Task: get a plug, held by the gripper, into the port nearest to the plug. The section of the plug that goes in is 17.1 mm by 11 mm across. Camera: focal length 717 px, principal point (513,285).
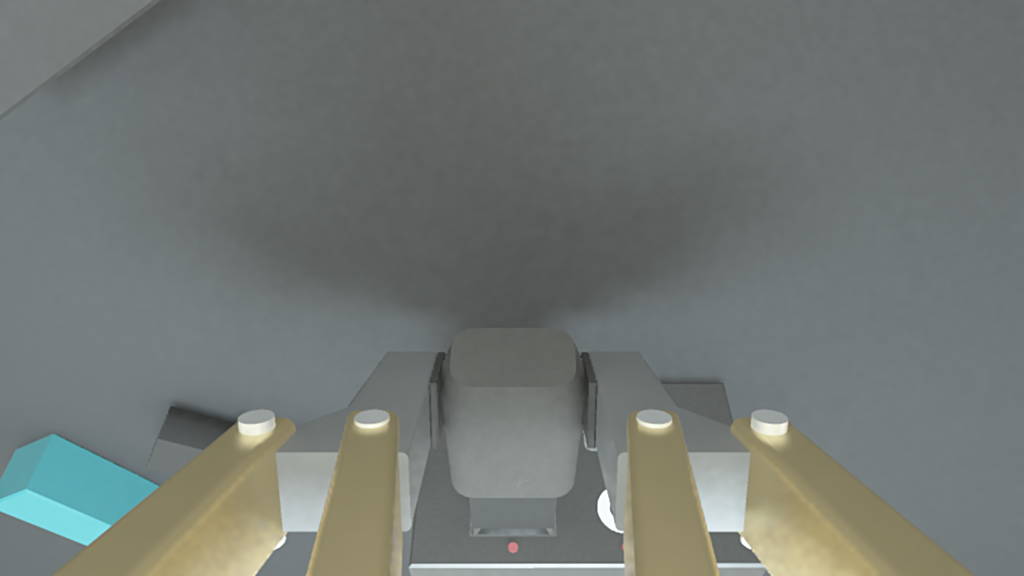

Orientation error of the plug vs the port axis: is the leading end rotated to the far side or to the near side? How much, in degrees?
0°
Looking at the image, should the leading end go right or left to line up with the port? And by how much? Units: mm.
0 mm
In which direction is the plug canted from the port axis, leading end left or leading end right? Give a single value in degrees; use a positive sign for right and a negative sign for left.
0
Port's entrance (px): (513,508)
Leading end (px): (513,504)
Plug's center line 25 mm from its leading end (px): (513,444)
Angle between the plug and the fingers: 57°
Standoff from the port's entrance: 2 mm
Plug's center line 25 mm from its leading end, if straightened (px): (512,444)
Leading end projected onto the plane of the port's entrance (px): (513,509)
